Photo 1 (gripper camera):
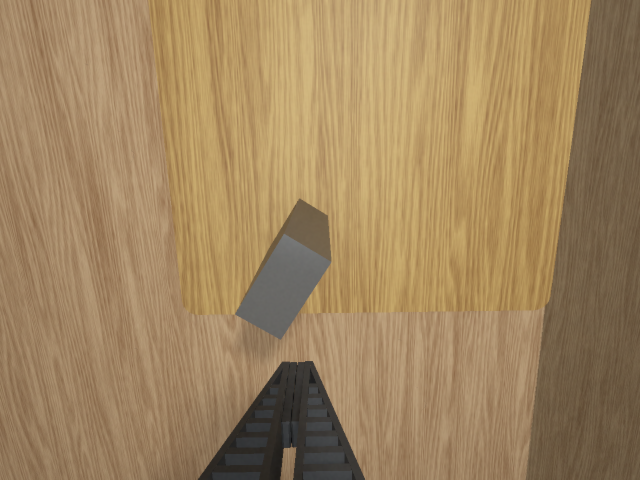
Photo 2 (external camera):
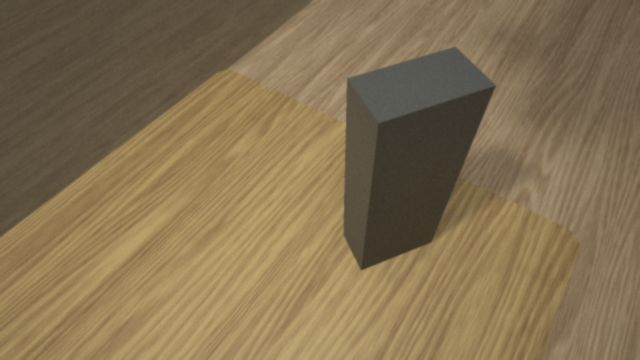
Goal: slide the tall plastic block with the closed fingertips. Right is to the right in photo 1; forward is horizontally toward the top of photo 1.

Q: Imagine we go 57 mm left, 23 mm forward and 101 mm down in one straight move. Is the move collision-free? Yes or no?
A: No
